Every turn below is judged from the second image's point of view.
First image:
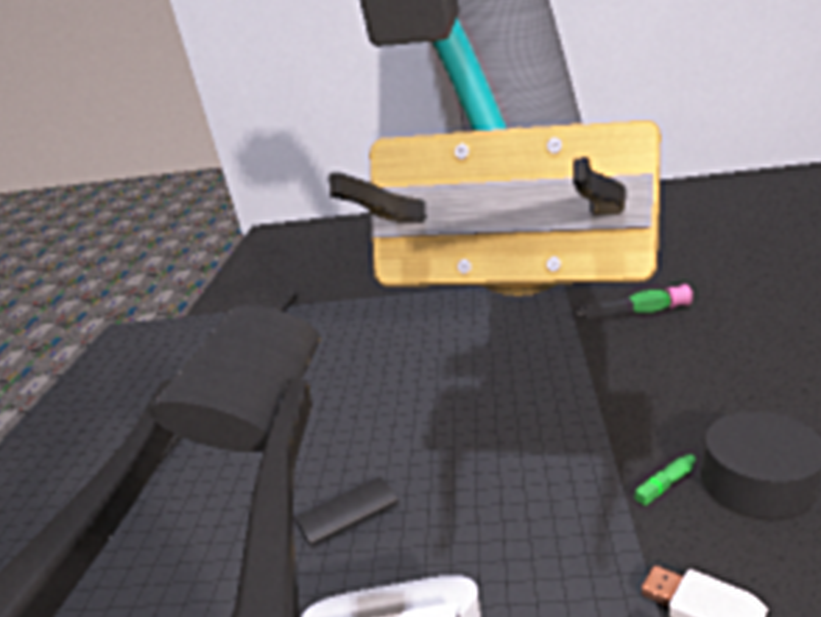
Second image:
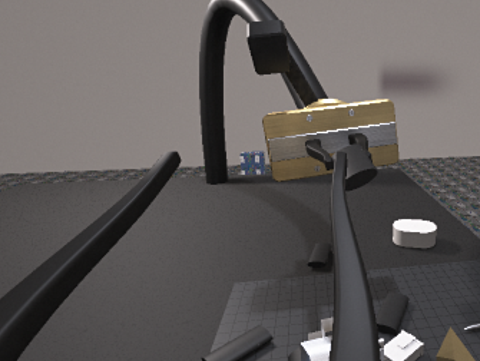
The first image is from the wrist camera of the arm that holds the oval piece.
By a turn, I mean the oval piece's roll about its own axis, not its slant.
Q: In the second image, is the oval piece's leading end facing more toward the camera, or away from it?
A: toward
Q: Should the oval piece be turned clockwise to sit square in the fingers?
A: yes
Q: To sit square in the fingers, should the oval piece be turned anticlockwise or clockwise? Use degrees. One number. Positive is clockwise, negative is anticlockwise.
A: 19
